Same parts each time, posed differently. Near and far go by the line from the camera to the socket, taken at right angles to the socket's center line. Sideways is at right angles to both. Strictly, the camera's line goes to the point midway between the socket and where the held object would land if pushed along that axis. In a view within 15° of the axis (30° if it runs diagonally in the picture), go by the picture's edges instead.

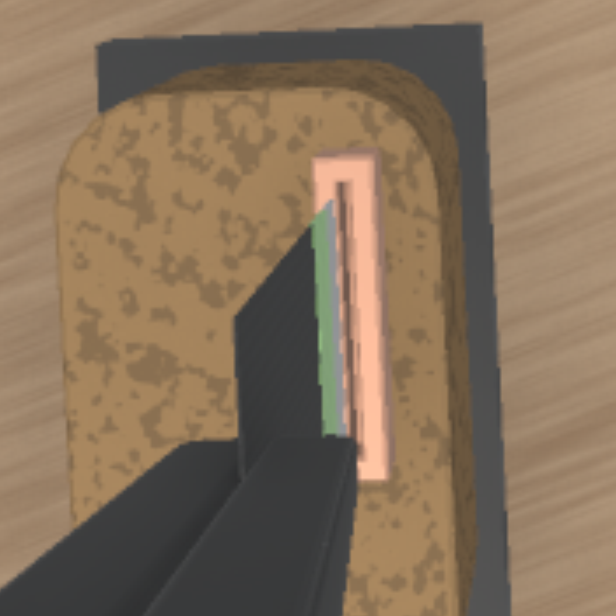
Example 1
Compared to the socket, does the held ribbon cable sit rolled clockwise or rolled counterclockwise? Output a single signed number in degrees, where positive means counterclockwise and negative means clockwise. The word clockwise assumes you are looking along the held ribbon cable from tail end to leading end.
0
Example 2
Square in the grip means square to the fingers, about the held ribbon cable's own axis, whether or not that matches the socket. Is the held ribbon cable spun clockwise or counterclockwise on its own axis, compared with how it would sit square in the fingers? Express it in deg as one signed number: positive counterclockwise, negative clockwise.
0
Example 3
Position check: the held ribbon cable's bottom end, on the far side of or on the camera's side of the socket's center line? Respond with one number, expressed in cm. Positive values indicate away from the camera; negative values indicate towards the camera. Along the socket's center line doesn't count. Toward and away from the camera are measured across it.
0.00
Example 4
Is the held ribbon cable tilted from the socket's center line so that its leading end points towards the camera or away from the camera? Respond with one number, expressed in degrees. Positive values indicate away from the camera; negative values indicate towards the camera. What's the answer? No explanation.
0
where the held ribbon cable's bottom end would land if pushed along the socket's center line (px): [349, 320]
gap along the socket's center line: 0.62 cm

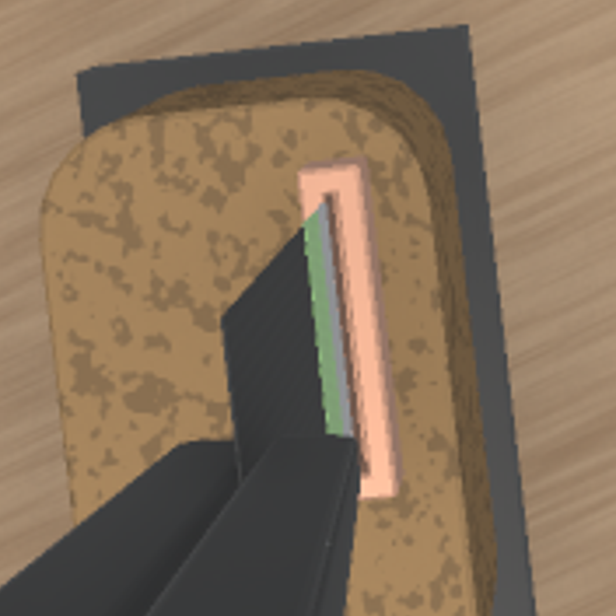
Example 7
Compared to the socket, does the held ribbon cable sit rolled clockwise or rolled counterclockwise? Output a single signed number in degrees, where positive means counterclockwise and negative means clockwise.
0
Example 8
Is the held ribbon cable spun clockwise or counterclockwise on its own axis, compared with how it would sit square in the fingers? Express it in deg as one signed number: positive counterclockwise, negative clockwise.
4
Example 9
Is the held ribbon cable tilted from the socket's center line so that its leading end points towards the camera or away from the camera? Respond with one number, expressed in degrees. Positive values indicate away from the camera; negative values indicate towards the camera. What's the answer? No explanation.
0
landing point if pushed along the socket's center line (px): [344, 334]
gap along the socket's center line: 0.28 cm

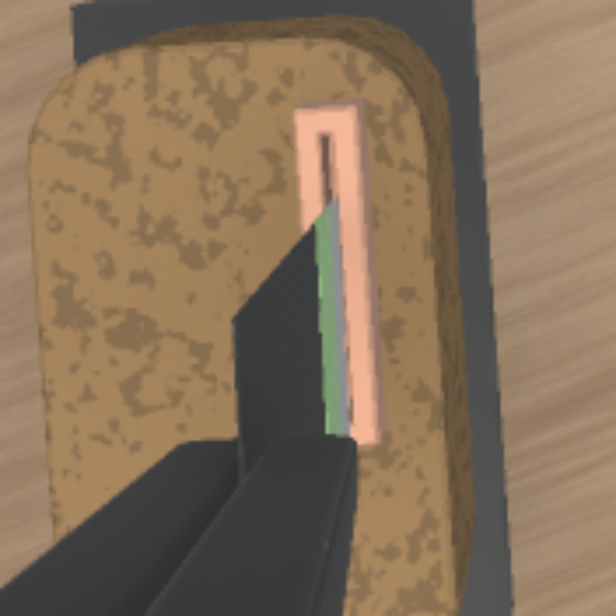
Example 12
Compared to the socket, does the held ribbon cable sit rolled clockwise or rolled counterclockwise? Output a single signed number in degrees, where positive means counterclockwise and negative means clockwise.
-1
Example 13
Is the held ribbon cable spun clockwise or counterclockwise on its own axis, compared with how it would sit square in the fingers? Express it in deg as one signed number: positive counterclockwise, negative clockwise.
0
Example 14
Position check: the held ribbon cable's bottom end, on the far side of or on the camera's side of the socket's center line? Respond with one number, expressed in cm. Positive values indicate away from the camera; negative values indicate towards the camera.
0.44
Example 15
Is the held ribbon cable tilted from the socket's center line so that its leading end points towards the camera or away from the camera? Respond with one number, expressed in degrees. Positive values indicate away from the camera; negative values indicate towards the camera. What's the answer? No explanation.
0
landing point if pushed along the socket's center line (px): [342, 339]
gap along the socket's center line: 0.02 cm

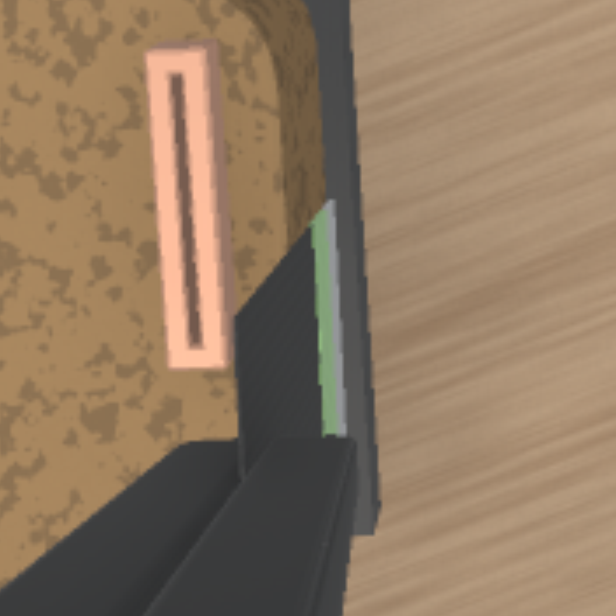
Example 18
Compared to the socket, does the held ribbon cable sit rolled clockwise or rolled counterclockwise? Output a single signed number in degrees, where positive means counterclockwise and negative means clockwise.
0
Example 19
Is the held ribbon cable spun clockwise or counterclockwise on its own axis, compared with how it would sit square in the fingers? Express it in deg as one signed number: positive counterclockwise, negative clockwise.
0
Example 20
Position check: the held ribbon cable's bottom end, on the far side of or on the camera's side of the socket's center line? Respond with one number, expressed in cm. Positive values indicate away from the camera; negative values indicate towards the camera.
0.03
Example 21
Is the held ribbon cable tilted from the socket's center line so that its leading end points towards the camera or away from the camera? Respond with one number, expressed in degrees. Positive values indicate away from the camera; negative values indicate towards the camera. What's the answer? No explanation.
3
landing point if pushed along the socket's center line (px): [349, 314]
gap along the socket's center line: 0.66 cm

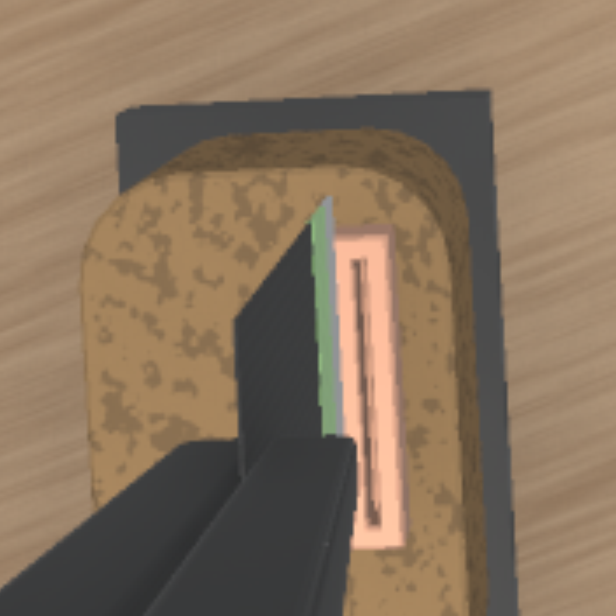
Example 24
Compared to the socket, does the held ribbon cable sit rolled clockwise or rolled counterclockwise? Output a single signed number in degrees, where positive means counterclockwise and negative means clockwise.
0
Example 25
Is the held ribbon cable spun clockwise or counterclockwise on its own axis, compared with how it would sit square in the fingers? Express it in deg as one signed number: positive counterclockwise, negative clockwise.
0
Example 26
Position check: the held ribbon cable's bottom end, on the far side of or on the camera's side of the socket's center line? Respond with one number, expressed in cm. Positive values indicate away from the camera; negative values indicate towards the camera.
-0.78
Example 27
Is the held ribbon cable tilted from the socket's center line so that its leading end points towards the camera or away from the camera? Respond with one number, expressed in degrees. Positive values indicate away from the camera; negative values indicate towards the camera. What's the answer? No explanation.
0
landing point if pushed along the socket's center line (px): [356, 302]
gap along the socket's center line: 1.12 cm

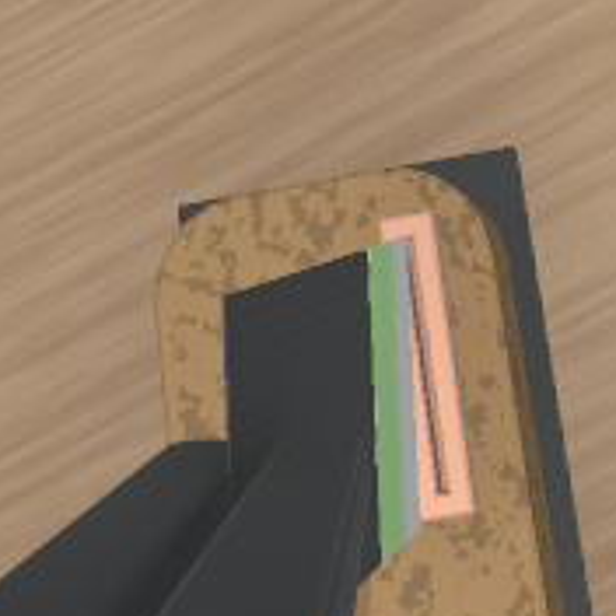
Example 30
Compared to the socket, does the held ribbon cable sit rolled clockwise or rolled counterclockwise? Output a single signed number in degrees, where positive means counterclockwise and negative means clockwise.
-8
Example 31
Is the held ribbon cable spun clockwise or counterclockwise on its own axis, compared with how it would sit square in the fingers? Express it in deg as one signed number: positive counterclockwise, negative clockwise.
1
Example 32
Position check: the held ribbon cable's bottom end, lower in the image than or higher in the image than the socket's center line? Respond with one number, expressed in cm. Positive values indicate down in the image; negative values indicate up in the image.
0.11
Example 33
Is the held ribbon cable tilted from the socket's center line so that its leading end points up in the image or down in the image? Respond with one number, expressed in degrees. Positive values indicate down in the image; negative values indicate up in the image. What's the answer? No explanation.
-9
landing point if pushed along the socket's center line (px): [444, 373]
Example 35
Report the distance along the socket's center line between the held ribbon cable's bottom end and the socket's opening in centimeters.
Hard to tell from nearly end-on: about 1.40 to 3.20 cm. A side view would help.

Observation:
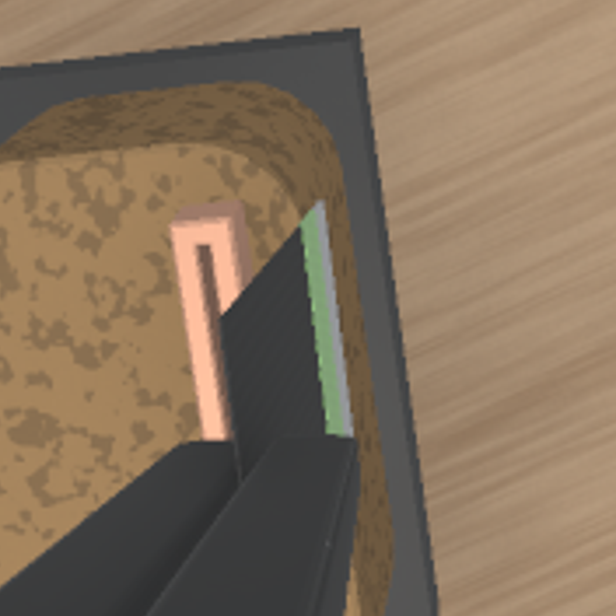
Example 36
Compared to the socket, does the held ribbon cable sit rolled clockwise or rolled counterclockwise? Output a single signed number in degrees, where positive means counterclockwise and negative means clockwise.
1
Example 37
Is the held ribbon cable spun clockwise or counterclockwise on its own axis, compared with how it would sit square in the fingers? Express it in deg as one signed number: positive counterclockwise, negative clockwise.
4
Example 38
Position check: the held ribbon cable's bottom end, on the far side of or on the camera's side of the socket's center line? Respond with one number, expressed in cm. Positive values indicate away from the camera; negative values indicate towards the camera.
-0.93
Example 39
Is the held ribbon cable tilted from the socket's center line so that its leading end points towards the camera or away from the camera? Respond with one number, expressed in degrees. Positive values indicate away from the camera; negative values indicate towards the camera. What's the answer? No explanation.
6
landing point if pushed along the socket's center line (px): [343, 327]
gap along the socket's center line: 0.28 cm

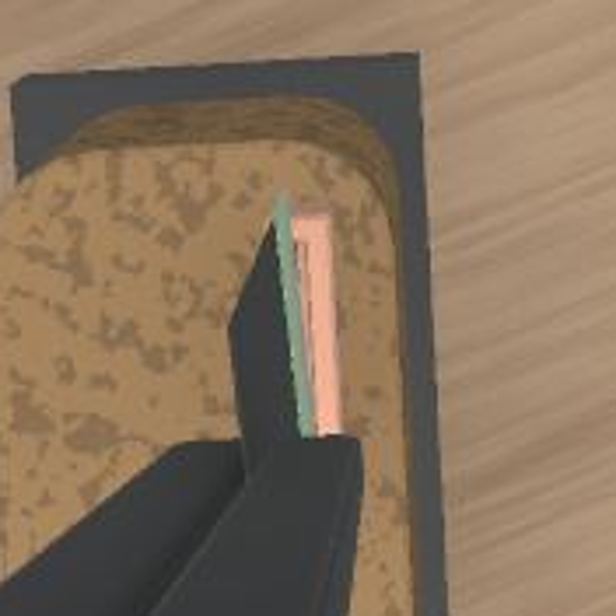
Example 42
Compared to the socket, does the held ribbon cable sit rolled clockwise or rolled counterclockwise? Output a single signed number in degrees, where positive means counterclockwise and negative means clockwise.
3
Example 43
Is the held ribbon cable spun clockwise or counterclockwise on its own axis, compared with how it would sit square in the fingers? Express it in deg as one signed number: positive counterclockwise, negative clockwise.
3
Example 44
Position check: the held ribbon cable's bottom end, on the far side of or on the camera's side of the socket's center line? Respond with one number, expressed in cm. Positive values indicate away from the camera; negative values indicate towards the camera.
-0.50
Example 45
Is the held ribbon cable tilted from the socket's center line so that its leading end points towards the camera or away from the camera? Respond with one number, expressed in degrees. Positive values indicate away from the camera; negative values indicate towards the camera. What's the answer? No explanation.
0
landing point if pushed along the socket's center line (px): [301, 328]
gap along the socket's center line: 0.02 cm
